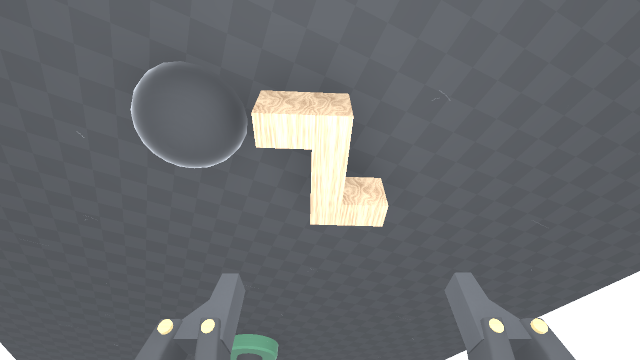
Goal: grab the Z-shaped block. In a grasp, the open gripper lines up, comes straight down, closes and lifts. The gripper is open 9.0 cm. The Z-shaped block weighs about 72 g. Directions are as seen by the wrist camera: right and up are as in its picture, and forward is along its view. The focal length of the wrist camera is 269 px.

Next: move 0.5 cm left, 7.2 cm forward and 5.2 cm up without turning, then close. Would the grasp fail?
No.

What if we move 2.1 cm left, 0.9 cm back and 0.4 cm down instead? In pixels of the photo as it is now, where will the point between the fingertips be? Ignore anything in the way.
(294, 299)

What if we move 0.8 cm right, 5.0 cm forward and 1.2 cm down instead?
(351, 271)
